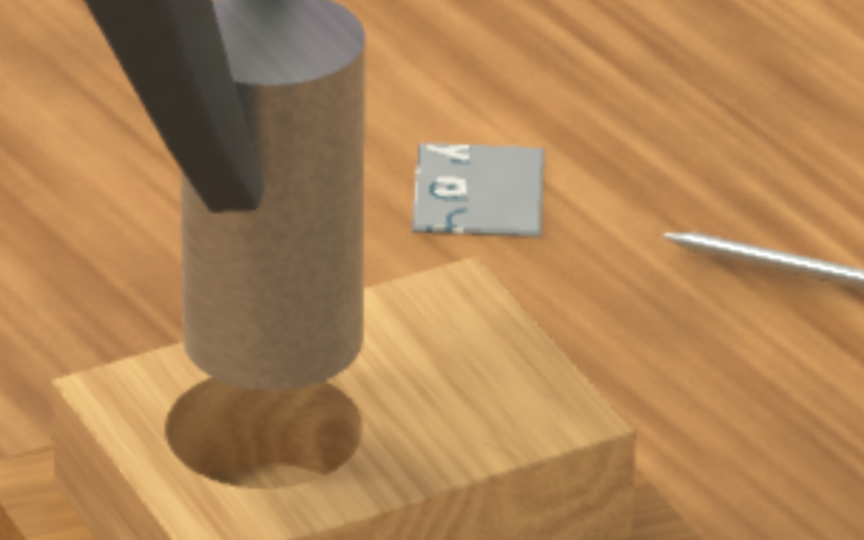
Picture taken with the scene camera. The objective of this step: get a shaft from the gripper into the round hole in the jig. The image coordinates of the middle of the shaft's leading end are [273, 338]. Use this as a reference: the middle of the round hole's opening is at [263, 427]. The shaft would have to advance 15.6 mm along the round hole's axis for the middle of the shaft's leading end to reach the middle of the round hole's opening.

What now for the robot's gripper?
Swing the shaft's tail end 2.4 degrees nearer to the camera, pivoting on its tip. Move the shaft 0.0012 m to the left. Then guide it straight in.
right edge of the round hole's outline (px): [362, 427]
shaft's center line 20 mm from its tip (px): [272, 214]
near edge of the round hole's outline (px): [263, 488]
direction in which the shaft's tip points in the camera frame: [-0.01, 0.86, 0.51]
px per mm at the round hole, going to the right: 7.3
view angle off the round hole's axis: 52.5 degrees
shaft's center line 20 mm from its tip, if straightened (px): [273, 217]
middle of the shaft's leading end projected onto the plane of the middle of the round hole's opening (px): [273, 430]
